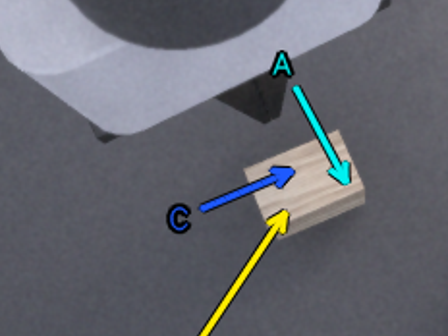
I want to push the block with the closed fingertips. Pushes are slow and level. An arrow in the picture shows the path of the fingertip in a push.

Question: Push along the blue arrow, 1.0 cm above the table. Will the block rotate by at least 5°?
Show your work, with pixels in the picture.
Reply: The push goes from [202, 208] to [290, 171].
In the picture, it goes mostly right.
The center of mass is at [307, 187].
The push's line passes above the center of mass.
Pushing right, above the center of mass, turns it clockwise.
Answer: Yes.
